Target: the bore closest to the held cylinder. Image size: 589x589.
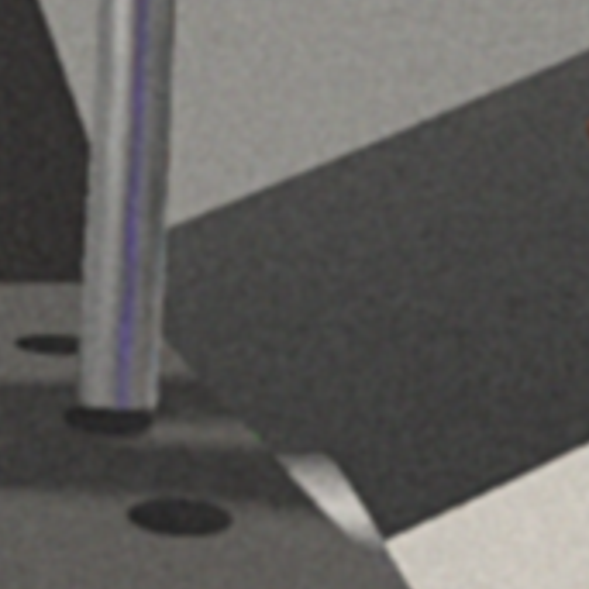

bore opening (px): (108, 418)
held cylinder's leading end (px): (115, 403)
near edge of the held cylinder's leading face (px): (115, 407)
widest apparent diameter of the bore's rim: 93 px
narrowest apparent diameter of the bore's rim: 29 px
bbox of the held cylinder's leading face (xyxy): [76, 399, 155, 408]
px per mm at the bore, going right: 13.7
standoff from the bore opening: 1.7 mm
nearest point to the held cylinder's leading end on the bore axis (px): (109, 395)
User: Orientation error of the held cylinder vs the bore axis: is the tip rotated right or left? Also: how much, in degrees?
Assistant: 0°
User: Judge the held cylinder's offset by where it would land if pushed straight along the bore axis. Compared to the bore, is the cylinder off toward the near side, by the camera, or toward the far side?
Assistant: Toward the near side, 1.8 mm.
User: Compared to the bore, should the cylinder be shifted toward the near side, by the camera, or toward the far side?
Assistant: Toward the far side, 1.8 mm.
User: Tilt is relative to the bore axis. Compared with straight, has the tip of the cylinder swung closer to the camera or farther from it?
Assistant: closer
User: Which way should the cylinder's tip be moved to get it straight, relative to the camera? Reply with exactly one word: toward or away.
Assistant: away
